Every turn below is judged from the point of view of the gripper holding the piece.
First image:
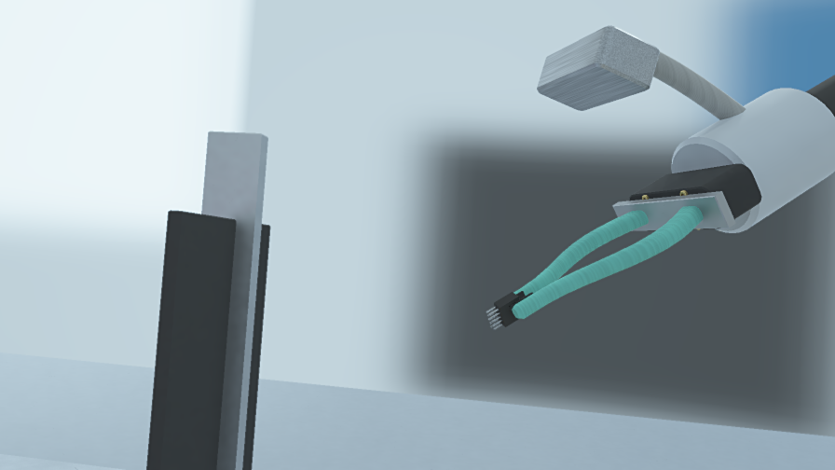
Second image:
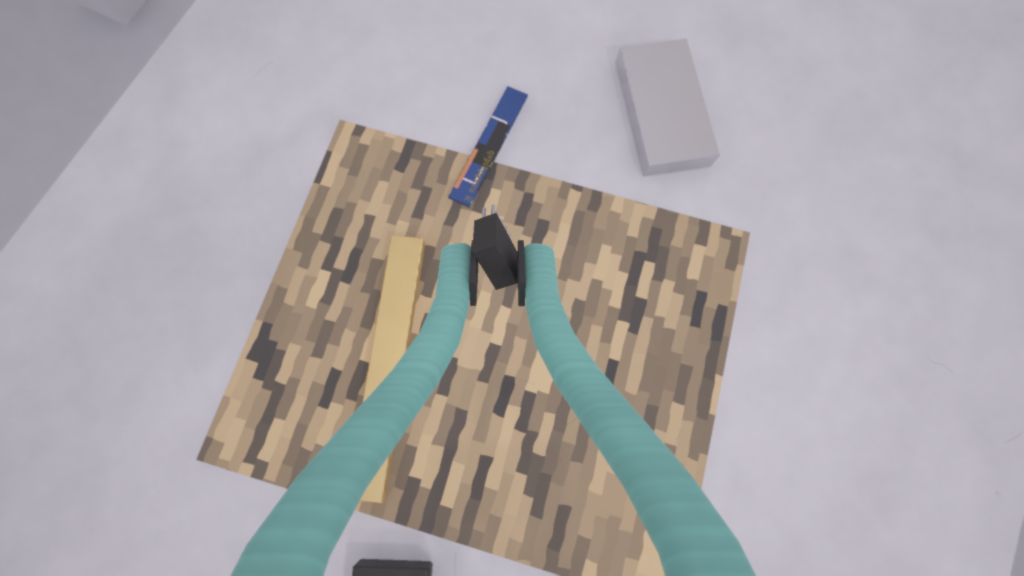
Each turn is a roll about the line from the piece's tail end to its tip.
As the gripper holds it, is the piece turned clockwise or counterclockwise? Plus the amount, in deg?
counterclockwise, 24°
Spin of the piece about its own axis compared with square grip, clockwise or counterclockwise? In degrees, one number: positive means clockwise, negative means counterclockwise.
-24
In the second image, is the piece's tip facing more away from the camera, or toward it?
away
